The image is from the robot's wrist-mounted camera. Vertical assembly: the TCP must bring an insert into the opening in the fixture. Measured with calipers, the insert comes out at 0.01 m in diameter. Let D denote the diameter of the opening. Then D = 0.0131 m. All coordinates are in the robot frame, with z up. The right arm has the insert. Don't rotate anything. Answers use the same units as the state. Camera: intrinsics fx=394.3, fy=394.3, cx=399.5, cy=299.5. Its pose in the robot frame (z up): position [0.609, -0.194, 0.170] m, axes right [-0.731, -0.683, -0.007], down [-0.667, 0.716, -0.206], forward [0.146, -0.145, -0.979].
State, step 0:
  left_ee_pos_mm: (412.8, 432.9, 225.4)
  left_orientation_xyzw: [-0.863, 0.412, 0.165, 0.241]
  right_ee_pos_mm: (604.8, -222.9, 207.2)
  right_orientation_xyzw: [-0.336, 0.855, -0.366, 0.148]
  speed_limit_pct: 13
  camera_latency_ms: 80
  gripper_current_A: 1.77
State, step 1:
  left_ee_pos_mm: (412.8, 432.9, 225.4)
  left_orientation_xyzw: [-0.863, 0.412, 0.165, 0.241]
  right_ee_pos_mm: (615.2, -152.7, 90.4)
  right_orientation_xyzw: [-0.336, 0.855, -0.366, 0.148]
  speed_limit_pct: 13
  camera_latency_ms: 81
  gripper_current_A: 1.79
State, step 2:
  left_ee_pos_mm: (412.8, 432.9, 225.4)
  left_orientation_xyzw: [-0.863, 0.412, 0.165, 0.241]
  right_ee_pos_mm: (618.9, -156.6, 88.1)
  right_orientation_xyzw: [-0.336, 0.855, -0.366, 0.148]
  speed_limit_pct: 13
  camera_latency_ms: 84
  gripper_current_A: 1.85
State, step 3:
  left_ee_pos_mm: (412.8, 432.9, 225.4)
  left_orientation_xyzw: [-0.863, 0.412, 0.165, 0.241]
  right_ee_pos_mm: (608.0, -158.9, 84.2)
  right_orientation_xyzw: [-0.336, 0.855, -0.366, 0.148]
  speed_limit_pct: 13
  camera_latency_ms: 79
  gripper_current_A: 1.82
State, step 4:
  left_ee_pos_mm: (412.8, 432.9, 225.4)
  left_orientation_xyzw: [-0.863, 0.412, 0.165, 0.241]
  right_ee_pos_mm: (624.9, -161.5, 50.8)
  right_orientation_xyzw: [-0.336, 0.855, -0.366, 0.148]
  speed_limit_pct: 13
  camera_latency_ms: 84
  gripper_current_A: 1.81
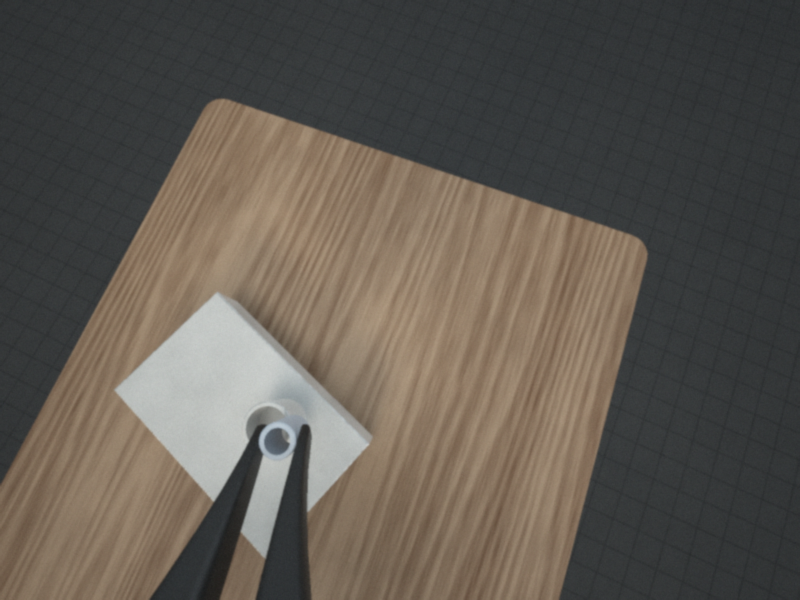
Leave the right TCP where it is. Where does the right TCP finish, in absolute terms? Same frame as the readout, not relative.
(624.9, -161.5, 50.8)

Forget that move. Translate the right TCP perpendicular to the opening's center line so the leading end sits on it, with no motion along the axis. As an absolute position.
(632.2, -156.0, 50.8)
